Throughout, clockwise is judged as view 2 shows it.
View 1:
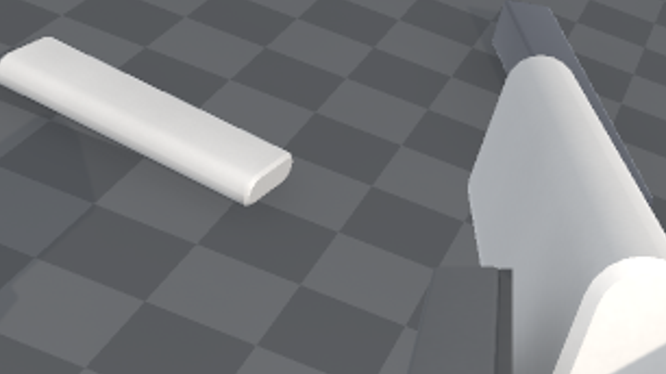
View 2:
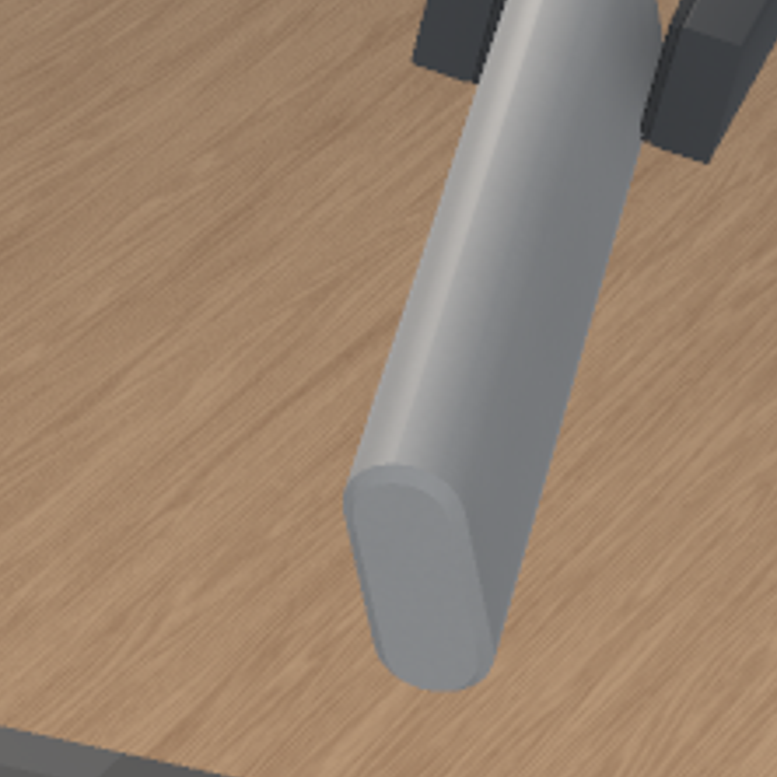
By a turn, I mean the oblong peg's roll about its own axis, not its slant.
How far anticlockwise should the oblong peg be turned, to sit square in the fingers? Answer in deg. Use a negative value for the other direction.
-20

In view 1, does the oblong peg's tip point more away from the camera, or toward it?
away

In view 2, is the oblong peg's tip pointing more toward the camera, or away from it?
toward
